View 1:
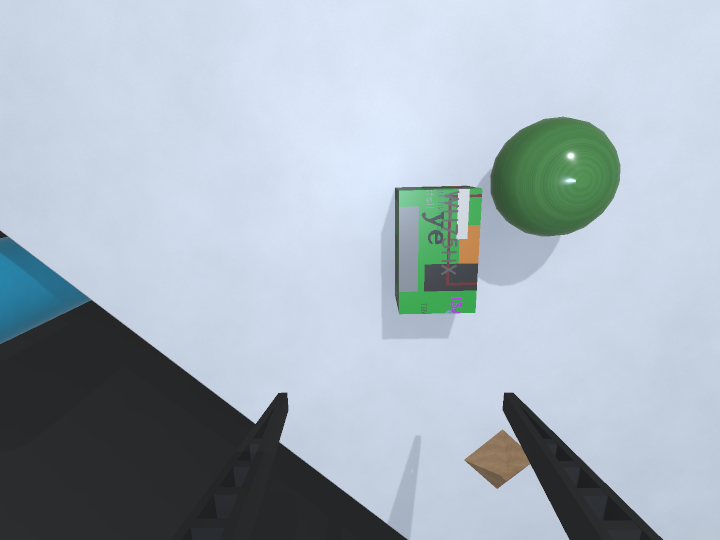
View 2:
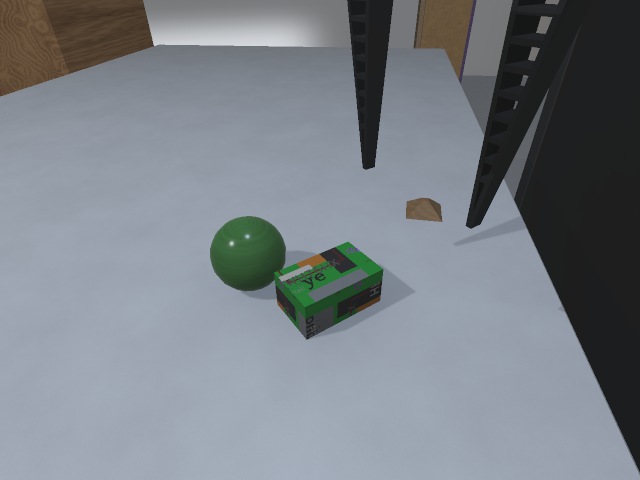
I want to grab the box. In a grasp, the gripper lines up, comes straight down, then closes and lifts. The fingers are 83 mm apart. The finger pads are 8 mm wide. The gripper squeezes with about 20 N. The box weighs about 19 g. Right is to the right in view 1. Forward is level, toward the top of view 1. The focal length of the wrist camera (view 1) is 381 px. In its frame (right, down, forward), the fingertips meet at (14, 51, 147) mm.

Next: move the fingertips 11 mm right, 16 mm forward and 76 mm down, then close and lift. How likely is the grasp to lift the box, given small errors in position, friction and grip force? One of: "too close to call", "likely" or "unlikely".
likely

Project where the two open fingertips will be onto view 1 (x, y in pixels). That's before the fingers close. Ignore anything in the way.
(333, 297) and (479, 296)

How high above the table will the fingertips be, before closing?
12 mm

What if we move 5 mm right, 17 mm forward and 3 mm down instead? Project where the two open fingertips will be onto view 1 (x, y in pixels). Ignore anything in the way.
(300, 358) and (517, 358)

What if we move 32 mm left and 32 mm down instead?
(233, 360) and (410, 360)

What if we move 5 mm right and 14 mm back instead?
(302, 433) and (512, 433)

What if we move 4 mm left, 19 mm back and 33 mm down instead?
(294, 394) and (466, 394)

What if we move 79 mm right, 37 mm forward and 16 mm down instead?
(488, 298) and (699, 297)

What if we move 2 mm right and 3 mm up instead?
(290, 405) and (509, 405)

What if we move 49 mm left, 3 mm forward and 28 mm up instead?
(118, 444) and (378, 444)
